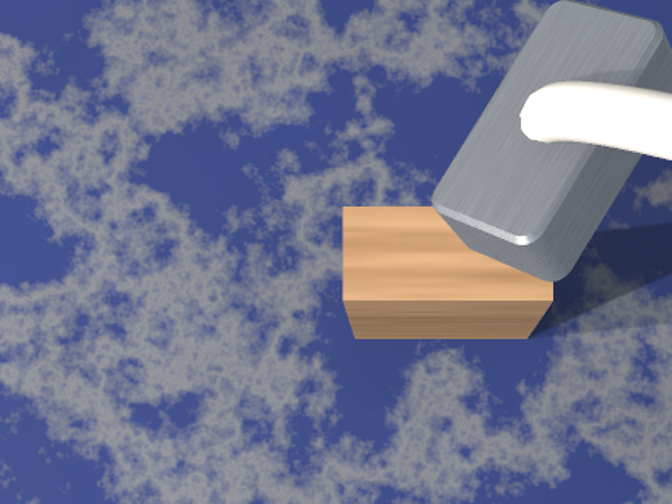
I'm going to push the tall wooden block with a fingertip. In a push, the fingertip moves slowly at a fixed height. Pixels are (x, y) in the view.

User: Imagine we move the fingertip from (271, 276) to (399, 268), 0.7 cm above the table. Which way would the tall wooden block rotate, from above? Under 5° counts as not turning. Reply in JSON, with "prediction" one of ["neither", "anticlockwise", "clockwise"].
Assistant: {"prediction": "clockwise"}
